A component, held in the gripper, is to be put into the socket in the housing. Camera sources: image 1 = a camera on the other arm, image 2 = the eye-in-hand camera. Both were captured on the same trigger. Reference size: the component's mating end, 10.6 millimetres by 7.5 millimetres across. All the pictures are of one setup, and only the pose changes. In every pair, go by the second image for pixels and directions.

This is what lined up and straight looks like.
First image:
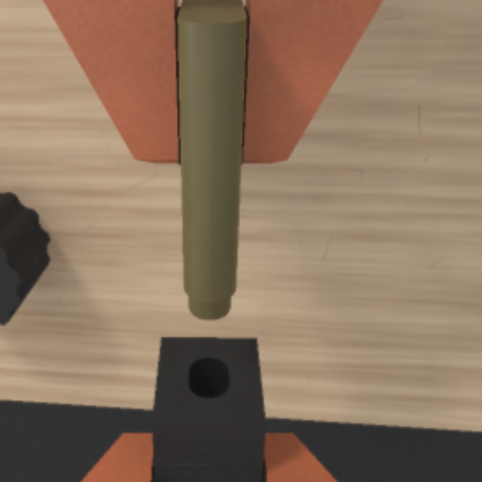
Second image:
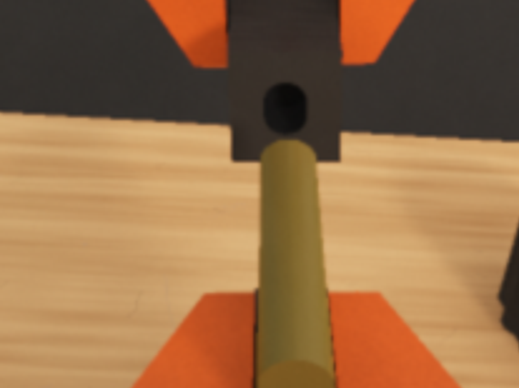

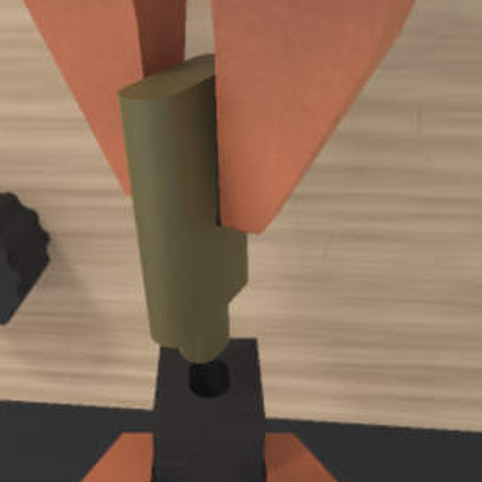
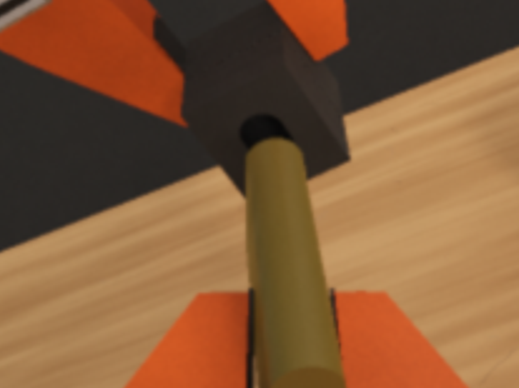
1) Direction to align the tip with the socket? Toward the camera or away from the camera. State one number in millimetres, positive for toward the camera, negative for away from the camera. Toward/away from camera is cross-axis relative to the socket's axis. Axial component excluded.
-1.5
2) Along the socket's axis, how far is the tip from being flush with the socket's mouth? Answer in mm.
9.2 mm

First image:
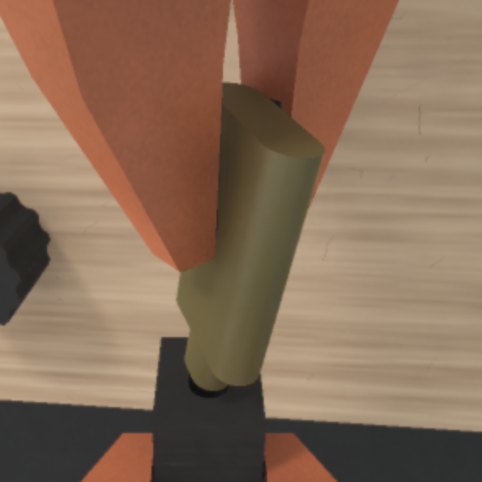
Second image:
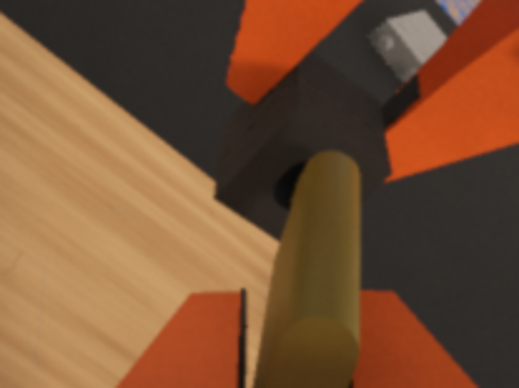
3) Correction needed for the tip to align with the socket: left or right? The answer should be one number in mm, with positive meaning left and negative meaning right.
2.6
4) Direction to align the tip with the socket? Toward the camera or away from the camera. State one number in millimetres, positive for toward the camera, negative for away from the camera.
-2.6
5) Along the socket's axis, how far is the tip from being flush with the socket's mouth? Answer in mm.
5.5 mm

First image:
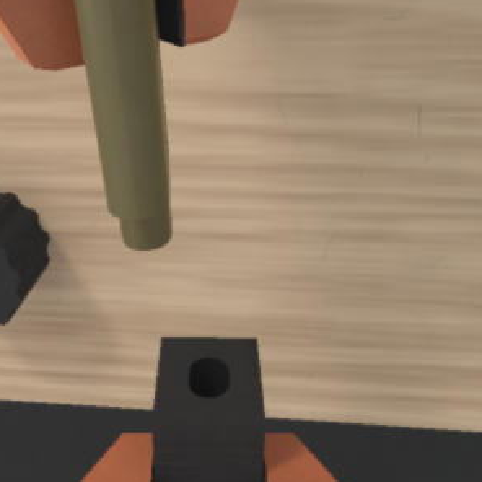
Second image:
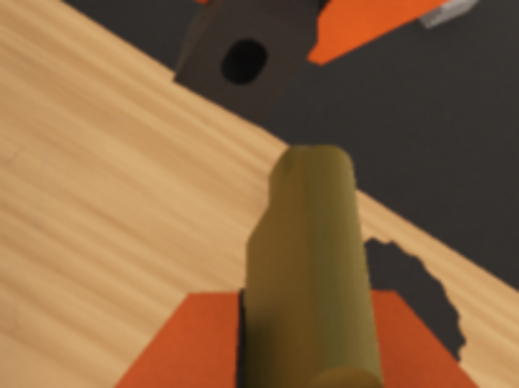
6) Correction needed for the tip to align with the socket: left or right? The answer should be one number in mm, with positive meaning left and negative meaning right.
11.0
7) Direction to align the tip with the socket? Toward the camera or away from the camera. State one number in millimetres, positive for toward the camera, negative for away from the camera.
-1.1
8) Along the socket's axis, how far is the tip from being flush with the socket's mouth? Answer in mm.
35.0 mm

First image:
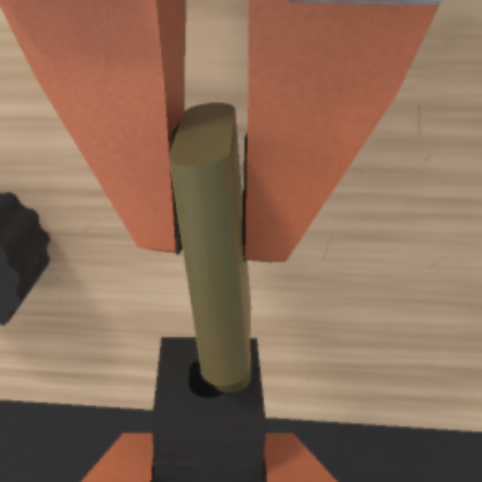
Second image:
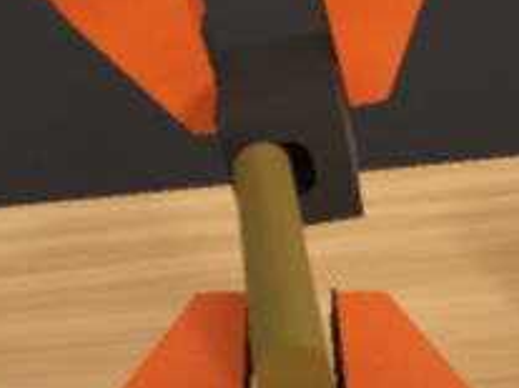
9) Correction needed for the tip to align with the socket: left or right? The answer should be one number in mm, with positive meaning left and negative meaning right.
-4.2
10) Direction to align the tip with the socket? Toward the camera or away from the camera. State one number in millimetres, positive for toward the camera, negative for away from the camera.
1.1
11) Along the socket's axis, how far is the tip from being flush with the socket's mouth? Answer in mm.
1.0 mm

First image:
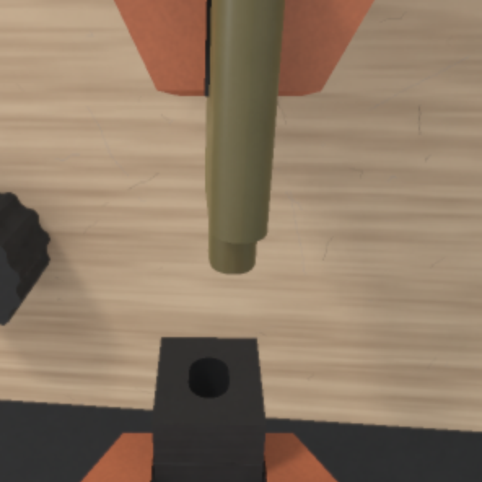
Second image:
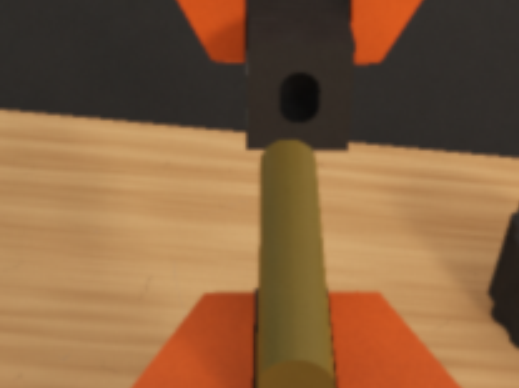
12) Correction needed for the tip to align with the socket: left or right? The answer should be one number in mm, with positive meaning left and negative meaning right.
-3.1
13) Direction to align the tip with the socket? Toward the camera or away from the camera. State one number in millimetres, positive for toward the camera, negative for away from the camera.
-3.0
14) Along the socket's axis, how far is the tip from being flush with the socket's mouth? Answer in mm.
28.5 mm
